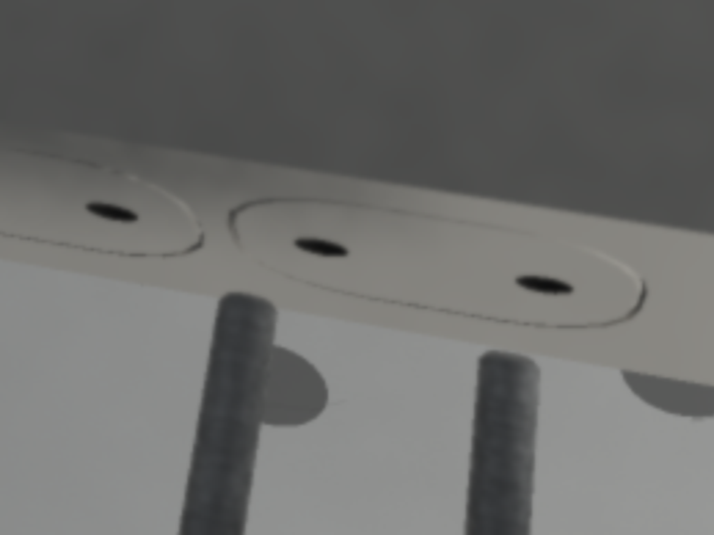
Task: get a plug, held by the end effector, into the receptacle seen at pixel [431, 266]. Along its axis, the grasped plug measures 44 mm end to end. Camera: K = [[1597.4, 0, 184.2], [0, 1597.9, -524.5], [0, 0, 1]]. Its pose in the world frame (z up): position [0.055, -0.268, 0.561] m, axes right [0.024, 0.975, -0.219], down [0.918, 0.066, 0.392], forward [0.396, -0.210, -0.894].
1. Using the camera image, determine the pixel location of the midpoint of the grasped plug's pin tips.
(378, 327)

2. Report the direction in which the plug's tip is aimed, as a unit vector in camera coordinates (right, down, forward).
[0.20, -0.78, 0.59]

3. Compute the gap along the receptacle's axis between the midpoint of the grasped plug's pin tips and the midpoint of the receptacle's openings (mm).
10.1 mm

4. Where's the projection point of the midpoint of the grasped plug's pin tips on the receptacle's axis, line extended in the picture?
(420, 398)

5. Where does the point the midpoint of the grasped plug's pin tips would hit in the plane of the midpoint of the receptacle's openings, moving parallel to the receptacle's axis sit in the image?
(392, 183)

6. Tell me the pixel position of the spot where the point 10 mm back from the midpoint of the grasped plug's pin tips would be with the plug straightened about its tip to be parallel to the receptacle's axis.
(362, 486)

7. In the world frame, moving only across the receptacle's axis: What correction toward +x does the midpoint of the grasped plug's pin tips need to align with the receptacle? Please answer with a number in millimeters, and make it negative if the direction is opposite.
+18.5

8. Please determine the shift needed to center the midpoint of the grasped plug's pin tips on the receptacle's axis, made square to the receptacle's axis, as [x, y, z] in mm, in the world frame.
[18.5, 2.9, -9.0]

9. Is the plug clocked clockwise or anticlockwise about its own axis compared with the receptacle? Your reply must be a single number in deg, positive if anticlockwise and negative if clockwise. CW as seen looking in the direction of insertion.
-7.0

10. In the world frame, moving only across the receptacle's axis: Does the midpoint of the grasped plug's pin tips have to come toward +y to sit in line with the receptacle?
yes

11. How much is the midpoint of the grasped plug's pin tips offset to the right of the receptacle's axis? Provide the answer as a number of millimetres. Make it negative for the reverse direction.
-3.6

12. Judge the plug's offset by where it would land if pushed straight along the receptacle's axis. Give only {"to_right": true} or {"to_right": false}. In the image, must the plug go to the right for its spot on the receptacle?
{"to_right": true}

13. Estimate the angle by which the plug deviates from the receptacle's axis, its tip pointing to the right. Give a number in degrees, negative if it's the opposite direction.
+1.0

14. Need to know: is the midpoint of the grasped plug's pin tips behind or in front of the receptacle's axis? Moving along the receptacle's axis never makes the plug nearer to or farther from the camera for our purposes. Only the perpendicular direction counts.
in front

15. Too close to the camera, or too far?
Too close.

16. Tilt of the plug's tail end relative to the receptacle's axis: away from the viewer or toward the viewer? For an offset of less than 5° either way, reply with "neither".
neither

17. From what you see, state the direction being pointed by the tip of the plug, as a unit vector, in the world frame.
[-0.48, 0.02, -0.88]
